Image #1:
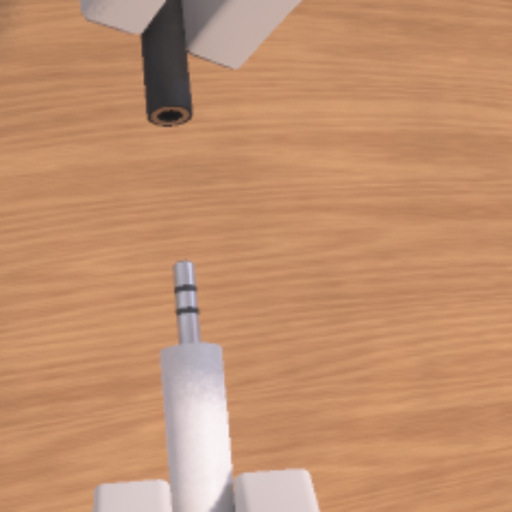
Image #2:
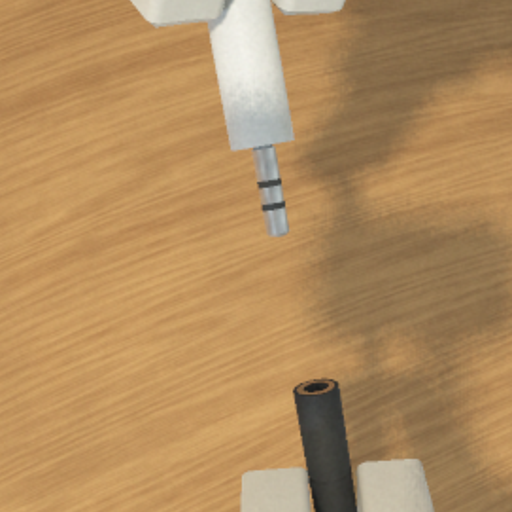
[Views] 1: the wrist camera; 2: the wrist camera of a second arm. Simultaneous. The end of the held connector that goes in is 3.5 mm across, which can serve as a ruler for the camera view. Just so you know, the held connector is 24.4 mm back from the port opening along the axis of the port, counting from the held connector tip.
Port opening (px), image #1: (170, 115)
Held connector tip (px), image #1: (183, 262)
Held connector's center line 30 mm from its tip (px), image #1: (199, 455)
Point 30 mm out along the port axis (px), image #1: (185, 291)
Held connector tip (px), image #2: (278, 235)
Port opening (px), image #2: (315, 387)
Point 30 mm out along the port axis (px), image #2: (284, 199)
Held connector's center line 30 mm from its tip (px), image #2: (244, 42)
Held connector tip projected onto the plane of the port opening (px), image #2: (304, 383)
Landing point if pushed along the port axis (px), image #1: (171, 124)

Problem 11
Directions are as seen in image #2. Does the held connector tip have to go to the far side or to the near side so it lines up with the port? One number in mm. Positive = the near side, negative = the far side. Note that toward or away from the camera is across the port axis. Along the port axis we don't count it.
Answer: +2.5

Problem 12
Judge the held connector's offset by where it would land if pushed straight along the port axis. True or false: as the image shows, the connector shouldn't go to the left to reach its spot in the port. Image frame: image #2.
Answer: True
